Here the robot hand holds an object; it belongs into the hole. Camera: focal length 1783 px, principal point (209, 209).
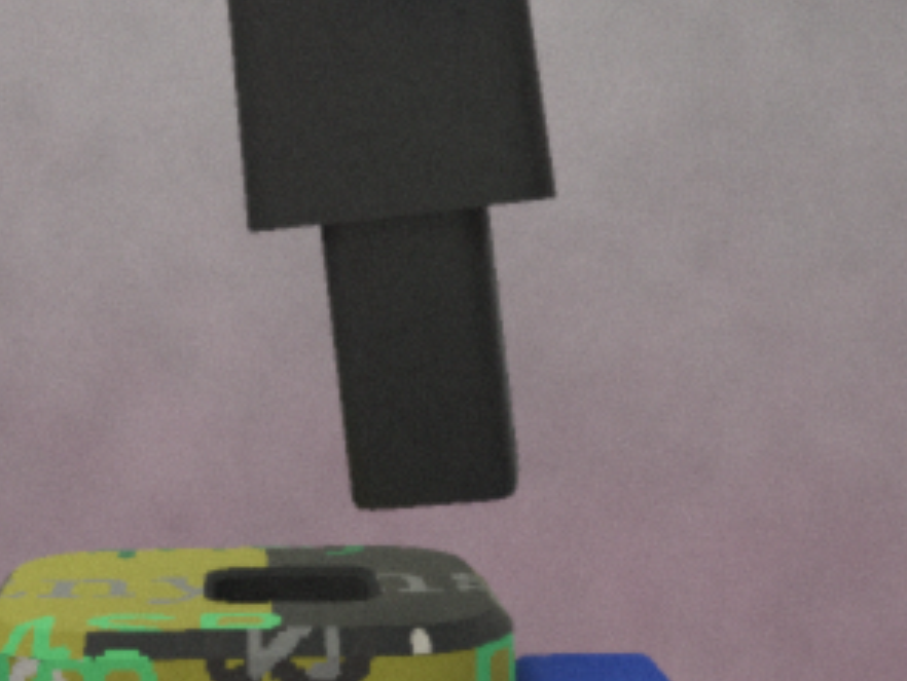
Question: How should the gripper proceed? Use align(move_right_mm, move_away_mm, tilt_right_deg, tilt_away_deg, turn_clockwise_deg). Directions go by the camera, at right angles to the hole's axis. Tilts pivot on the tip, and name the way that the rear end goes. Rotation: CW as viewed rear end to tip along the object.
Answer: align(-9.9, 4.9, 5, 0, -10)
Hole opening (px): (291, 583)
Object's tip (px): (438, 492)
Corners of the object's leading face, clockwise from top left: (370, 485), (516, 472), (513, 499), (353, 512)
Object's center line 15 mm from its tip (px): (411, 264)
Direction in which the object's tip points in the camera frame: [0.12, 0.99, 0.00]
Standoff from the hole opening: 7.0 mm
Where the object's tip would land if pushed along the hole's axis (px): (440, 598)
